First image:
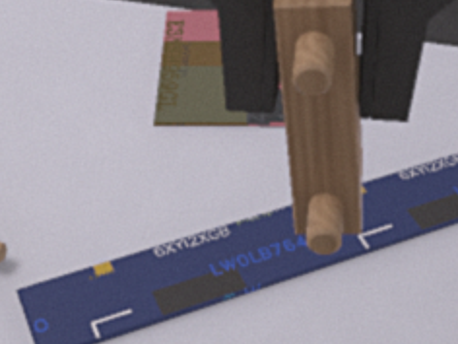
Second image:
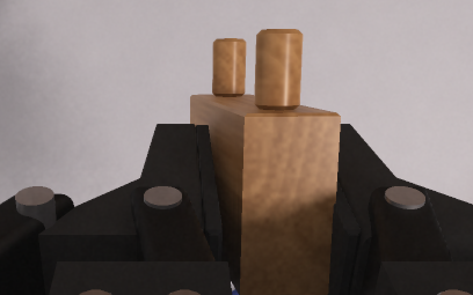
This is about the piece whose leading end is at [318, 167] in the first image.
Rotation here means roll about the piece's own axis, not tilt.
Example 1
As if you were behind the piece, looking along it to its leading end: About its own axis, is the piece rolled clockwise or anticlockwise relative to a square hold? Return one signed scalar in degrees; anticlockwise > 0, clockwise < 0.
-6

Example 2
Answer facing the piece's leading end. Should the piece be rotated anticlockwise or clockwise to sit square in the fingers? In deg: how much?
clockwise, 6°

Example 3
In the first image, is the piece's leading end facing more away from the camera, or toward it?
toward

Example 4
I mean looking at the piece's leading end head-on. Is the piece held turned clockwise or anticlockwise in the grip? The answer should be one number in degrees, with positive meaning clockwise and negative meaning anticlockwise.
-6
